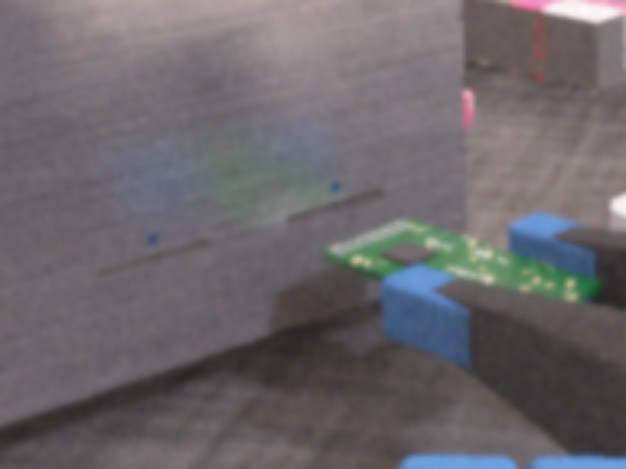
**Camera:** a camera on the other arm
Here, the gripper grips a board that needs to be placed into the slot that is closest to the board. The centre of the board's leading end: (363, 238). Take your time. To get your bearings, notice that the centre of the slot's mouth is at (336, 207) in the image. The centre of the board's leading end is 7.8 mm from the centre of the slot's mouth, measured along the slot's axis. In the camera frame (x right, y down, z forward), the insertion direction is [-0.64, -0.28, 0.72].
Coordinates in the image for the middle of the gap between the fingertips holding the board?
(465, 271)

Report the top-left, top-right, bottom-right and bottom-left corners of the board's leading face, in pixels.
(320, 251), (404, 217), (405, 226), (320, 260)

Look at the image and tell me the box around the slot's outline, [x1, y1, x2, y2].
[286, 187, 383, 227]

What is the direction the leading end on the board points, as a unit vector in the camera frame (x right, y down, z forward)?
[-0.72, -0.26, 0.64]

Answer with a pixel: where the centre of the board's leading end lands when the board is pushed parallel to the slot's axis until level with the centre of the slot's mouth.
(337, 227)

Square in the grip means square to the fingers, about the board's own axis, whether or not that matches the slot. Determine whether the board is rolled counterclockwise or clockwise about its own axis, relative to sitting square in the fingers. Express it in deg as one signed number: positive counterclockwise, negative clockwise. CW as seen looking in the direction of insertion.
0

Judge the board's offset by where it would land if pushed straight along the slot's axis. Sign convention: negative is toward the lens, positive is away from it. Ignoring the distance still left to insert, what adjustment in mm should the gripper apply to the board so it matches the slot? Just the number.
-2.2

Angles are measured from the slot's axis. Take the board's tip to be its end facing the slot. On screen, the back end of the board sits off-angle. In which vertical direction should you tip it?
Down

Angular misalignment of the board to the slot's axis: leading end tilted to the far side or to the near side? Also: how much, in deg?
6° to the near side
